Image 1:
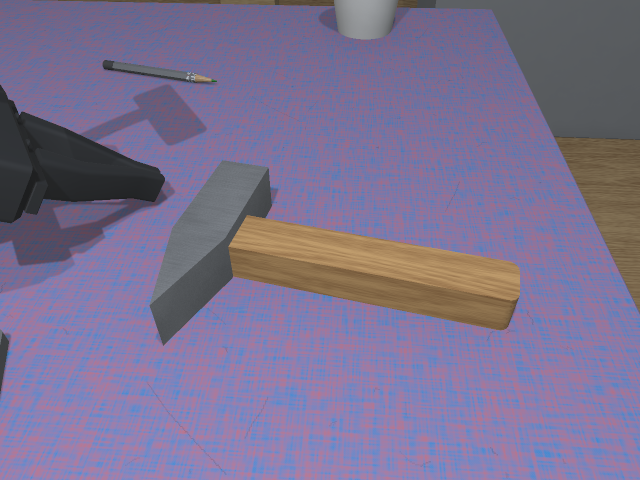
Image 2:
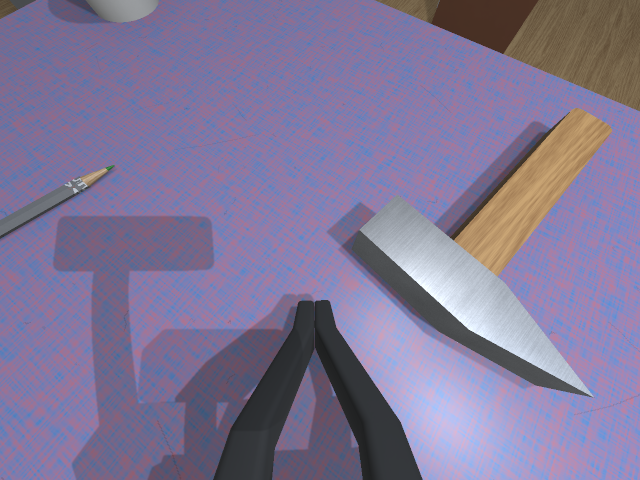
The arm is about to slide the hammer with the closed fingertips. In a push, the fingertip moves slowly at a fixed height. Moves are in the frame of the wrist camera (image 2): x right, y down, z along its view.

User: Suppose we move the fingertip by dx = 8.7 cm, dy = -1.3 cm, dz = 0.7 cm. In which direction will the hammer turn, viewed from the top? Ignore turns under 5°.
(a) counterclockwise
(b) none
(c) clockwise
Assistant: a
